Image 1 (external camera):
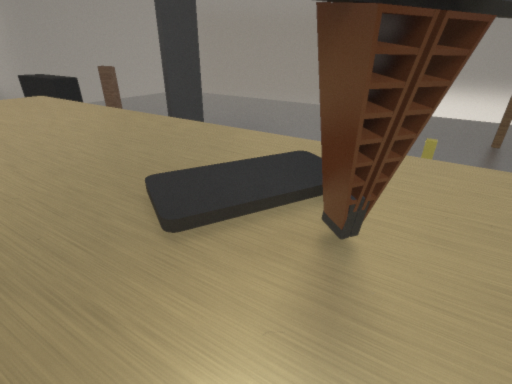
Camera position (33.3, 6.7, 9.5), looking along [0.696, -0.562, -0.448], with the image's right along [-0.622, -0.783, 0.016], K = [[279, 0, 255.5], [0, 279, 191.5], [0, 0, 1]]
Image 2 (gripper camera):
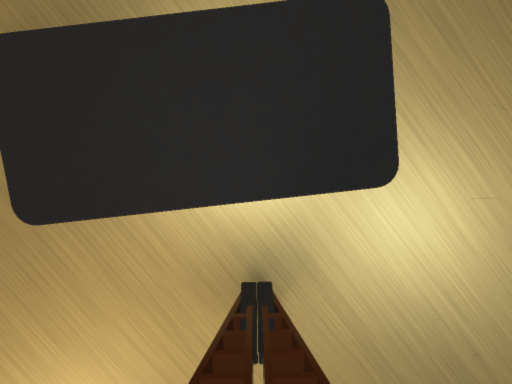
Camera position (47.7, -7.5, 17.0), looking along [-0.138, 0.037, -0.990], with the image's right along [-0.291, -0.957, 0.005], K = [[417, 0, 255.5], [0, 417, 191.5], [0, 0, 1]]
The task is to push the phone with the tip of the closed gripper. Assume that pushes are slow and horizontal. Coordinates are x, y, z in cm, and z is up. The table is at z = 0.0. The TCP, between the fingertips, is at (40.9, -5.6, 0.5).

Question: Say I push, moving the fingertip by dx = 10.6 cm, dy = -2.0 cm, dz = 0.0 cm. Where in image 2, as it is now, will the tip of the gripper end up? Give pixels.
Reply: (225, 32)

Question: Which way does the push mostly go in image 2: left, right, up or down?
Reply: up

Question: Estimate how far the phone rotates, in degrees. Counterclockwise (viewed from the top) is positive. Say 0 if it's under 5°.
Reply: 37

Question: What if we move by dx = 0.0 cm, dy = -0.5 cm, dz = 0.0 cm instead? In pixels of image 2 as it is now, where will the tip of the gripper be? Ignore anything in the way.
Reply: (268, 299)
